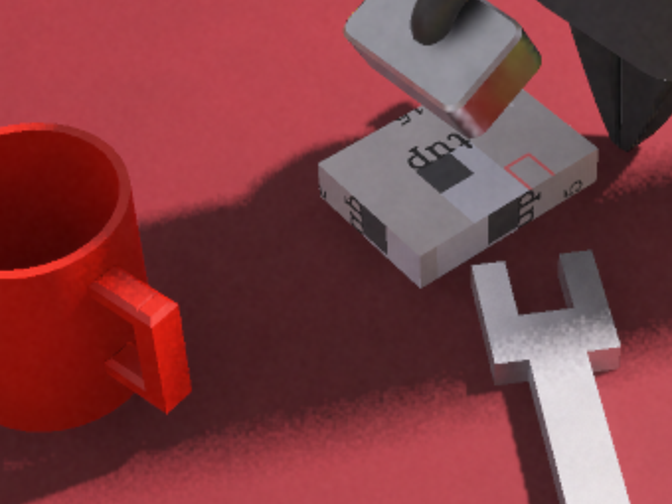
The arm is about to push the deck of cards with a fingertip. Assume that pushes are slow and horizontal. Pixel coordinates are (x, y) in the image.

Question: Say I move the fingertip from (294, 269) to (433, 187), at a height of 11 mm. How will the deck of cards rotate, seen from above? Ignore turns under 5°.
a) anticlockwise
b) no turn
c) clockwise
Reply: b
